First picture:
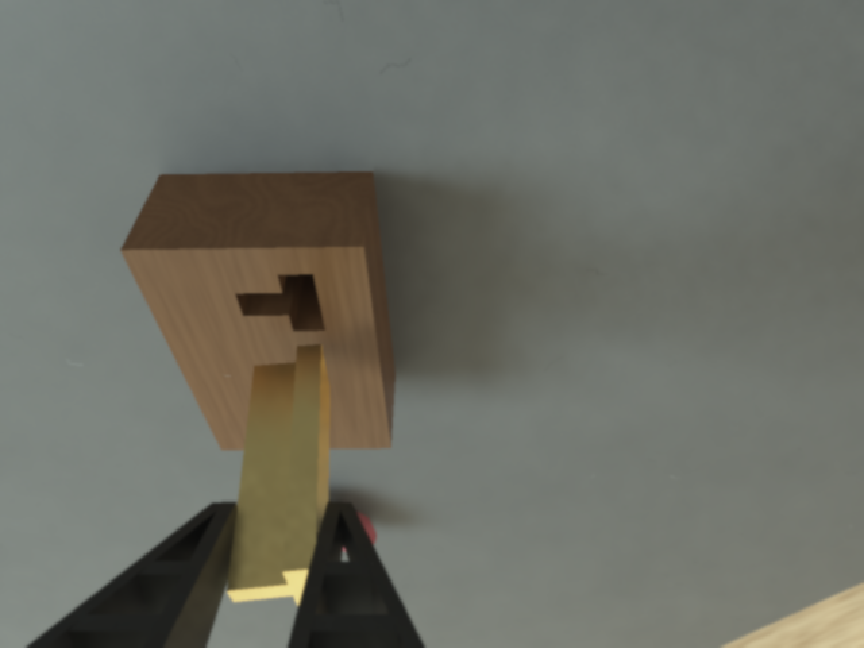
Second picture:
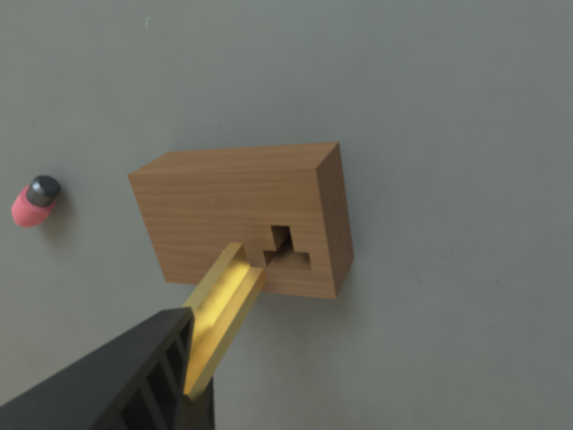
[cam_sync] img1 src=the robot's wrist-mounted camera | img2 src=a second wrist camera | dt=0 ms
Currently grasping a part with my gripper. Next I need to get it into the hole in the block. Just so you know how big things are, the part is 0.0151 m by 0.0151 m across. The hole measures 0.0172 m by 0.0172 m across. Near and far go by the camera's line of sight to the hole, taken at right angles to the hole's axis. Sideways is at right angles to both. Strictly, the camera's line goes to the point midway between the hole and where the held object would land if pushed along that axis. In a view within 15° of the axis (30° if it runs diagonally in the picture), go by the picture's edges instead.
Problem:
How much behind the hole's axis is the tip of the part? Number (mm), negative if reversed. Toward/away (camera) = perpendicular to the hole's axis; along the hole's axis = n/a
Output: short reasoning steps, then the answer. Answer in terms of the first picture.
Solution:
The first picture: tip at (291, 369), hole at (279, 304)
The second picture: tip at (242, 260), hole at (284, 247)
Let g be the gap along the axis, d the offset away from the first picture's camera, and s the offset to the right in the first picture
s ≈ 5.4 mm
In the first picture it looks 13.3 mm out along the axis: 0.73 g + 0.68 d - 0.02 s = 13.3
In the second picture it looks -9.0 mm across the axis (right is positive): -0.93 d + 0.37 s = -9.0
Solving: g = 7.4 mm, d = 11.8 mm
So: 11.8

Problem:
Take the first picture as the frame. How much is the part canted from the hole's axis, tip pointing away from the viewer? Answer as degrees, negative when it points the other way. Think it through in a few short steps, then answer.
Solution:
If it were straight, the part would be seen about 53° from end-on
It's seen about 51° from end-on
Its back end leans 53 - 51 = 2° toward the viewer, so its tip points away from the viewer
So: 2

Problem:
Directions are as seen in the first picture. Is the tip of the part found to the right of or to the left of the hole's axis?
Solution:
right

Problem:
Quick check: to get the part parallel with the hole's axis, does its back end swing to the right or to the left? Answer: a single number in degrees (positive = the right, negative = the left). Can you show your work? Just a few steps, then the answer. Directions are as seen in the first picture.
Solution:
Tip at (291, 369)
30 mm back along its center line: (282, 493)
If it were straight, that would be at (266, 495)
The difference has a component of 16.0 px to the right
At about 5.45 px/mm, that's 16.0 / 5.45 = 2.9 mm
Its back end leans asin(2.9 / 30) = 6° that way, so its tip points to the left
So: -6
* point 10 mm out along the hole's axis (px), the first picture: (270, 339)
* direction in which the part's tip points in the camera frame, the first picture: [-0.11, -0.72, 0.69]
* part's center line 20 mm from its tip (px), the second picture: (213, 302)
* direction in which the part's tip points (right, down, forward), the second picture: [0.34, -0.54, 0.77]
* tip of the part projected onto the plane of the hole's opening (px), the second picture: (251, 249)
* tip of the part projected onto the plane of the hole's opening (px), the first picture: (296, 344)

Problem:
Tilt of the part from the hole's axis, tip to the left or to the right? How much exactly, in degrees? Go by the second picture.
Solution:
left, 5°

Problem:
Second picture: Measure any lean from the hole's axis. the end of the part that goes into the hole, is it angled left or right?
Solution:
left

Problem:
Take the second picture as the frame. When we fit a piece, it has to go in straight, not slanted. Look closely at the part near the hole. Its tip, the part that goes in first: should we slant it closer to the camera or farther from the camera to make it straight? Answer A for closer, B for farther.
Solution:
B

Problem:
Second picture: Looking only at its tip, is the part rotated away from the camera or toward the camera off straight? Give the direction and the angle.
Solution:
Toward the camera, 4°
